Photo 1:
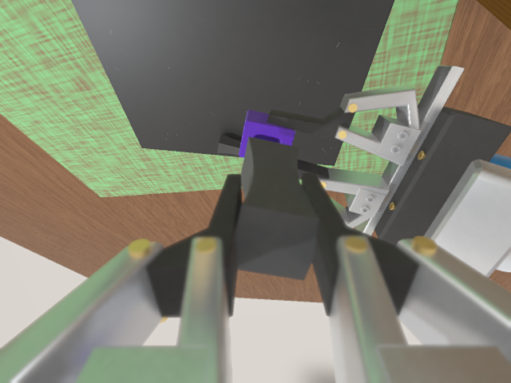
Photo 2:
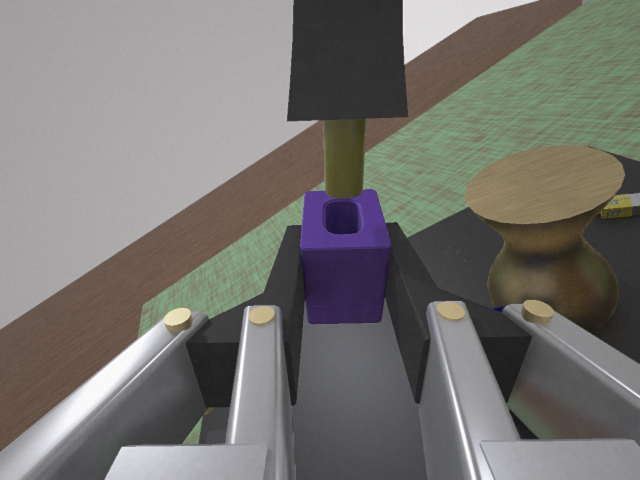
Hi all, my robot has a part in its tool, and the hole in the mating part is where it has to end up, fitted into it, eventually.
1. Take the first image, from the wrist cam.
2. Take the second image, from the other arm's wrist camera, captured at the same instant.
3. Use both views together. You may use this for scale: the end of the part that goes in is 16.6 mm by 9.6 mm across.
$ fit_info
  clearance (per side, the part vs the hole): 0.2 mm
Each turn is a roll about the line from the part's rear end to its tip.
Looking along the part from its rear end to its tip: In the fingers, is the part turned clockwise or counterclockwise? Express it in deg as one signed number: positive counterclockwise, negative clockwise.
-13
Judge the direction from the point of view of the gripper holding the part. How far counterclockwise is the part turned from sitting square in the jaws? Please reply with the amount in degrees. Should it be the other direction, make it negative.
-13
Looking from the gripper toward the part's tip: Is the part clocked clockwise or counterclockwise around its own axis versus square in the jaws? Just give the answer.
clockwise
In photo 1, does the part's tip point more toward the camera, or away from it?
away
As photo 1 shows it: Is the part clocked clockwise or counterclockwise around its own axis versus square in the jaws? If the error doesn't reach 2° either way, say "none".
clockwise
